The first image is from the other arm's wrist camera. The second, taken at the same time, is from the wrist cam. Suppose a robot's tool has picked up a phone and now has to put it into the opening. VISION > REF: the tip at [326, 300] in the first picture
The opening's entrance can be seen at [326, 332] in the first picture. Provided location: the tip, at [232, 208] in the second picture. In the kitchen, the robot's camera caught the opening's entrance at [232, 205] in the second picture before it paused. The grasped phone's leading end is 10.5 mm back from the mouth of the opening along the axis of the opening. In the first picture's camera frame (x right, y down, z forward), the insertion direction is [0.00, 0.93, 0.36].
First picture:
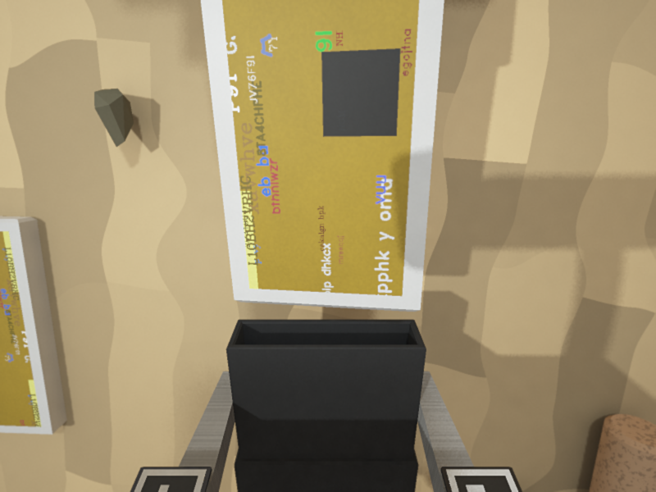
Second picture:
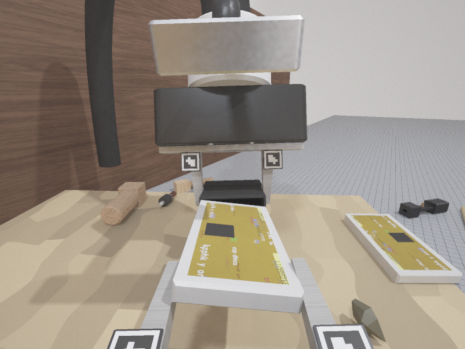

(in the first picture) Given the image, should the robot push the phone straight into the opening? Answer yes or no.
No. Swing the phone's tail end 3° closer to the camera, pivoting on its tip. Turn it 8° counterclockwise, as seen from its tail end. Then push it straight in.
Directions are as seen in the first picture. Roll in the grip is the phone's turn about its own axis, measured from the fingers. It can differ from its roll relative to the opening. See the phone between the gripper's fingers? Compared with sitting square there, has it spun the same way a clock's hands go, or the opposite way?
It has spun the same way as a clock's hands, by 8°.
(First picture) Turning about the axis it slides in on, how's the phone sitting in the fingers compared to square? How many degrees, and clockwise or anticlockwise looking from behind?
8 degrees clockwise
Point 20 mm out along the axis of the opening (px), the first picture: [326, 269]
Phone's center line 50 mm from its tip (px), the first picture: [322, 108]
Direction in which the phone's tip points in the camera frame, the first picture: [0.02, 0.95, 0.32]
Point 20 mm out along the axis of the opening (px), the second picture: [232, 212]
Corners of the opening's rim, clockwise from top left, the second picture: [201, 199], [263, 198], [263, 210], [202, 212]
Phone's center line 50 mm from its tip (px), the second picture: [234, 237]
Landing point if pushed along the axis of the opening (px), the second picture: [232, 205]
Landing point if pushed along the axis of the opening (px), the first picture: [326, 332]
